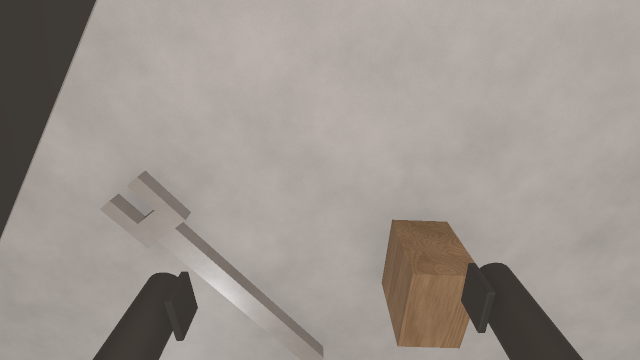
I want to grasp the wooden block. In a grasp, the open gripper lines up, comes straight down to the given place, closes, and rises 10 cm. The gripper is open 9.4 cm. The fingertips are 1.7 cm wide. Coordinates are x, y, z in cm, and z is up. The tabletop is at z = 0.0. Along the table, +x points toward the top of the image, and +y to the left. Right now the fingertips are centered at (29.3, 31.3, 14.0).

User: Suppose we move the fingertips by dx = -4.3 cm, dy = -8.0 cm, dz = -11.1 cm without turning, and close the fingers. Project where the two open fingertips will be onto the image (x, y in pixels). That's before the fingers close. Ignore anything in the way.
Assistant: (368, 220) and (498, 216)

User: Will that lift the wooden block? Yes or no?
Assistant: No

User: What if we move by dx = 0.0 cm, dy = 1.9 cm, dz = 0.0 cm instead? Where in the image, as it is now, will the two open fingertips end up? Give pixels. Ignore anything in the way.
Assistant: (140, 289) and (409, 281)

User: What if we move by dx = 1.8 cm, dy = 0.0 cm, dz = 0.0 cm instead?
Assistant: (184, 248) and (474, 240)

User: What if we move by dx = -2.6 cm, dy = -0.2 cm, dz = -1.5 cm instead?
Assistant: (220, 309) and (441, 303)

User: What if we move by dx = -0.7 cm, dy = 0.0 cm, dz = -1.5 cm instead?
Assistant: (210, 275) and (444, 268)

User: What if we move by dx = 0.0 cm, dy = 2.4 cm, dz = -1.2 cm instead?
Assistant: (142, 267) and (388, 259)

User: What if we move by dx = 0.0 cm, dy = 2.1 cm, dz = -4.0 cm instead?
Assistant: (179, 225) and (382, 219)

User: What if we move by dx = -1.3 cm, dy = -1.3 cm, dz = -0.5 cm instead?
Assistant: (239, 306) and (487, 299)

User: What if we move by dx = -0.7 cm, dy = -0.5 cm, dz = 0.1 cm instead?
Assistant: (210, 306) and (474, 299)
